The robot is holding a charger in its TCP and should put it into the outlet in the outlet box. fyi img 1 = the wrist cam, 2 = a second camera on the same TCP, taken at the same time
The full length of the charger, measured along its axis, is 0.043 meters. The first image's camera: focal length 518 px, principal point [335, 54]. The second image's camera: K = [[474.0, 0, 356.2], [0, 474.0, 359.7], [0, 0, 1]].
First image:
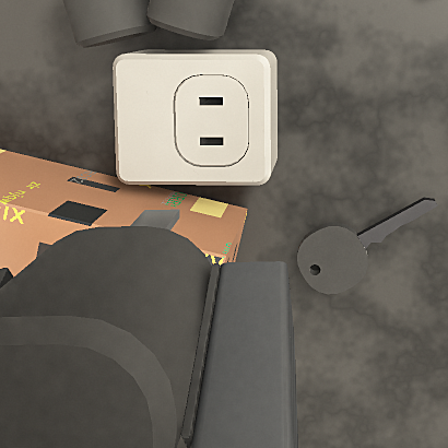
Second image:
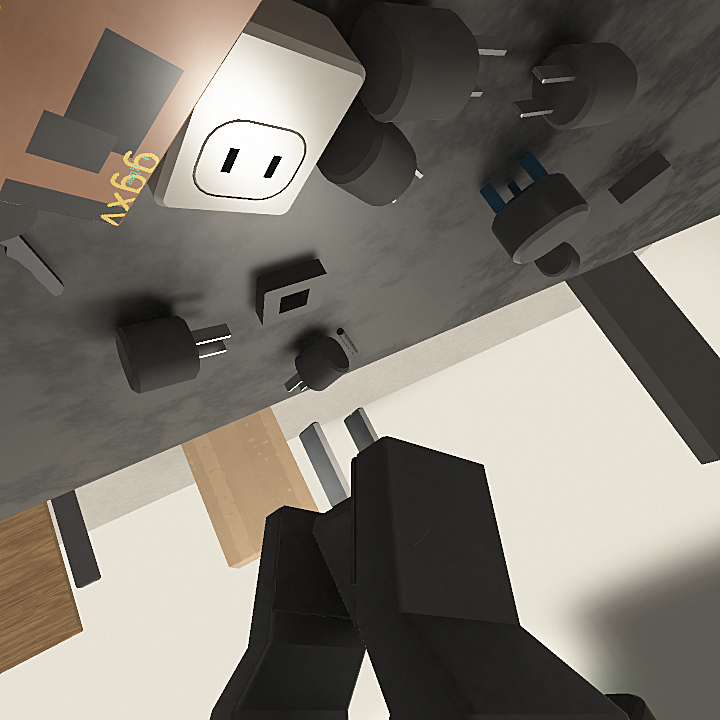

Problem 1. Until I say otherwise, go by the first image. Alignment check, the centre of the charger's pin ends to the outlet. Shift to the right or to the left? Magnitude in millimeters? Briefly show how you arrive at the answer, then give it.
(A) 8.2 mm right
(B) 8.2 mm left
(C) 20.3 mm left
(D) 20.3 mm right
Leading end at [164, 246], outlet at [211, 121]
Gap along the axis ≈ 69.5 mm
Pushed straight in, it lands at [237, 147]
Its miss has a component of 25.8 px to the right
Scale that way ≈ 3.16 px/mm
Offset = 25.8 / 3.16 = 8.2 mm
=> B

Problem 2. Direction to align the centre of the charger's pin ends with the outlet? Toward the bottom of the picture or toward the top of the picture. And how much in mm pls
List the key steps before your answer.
Leading end at [164, 246], outlet at [211, 121]
Gap along the axis ≈ 69.5 mm
Pushed straight in, it lands at [237, 147]
Its miss has a component of 25.8 px toward the bottom of the picture
Scale that way ≈ 3.12 px/mm
Offset = 25.8 / 3.12 = 8.3 mm
=> 8.3 mm up

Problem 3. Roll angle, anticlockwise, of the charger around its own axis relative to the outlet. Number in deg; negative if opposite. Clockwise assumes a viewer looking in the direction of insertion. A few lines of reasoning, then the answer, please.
Across its leading end, its midline runs from [147, 247] to [181, 246]
Matched to the outlet, that would run from [146, 246] to [181, 246]
So it's rolled about 1° anticlockwise
=> 1
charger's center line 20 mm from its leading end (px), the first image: [121, 309]
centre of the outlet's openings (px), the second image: [252, 164]
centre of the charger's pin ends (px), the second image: [331, 420]
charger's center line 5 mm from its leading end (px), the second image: [341, 440]
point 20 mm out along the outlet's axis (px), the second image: [283, 222]
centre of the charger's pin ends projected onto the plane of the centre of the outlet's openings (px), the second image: [212, 185]

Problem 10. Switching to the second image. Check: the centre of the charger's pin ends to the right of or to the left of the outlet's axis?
left
